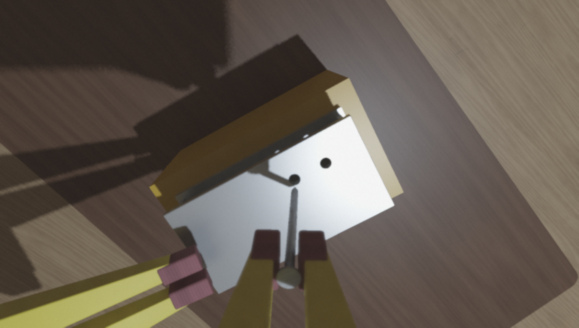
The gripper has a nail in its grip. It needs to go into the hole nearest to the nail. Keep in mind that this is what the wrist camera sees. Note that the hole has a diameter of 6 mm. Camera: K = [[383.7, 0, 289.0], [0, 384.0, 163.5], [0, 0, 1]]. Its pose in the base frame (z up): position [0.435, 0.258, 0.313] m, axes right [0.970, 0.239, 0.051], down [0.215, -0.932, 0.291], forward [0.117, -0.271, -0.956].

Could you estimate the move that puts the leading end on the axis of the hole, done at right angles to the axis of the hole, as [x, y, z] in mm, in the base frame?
[-1.1, 3.7, 0.0]
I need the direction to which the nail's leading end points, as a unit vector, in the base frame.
[0.08, 0.07, -0.99]
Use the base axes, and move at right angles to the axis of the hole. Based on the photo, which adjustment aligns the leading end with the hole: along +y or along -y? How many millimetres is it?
4 mm +y
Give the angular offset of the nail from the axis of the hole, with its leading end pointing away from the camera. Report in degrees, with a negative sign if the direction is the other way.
-2
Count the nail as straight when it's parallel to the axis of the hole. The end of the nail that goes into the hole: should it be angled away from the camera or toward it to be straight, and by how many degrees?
Away from the camera, 2°
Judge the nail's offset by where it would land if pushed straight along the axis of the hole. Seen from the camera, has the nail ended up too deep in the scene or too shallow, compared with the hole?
Too deep
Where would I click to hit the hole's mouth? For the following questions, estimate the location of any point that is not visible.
[294, 179]
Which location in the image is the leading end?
[295, 187]
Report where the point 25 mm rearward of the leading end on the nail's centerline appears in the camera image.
[293, 208]
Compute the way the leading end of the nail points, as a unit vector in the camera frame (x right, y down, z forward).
[0.04, -0.33, 0.94]
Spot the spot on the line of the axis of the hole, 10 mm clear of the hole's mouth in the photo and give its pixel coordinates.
[295, 186]
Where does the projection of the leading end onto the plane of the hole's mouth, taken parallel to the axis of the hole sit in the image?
[294, 186]
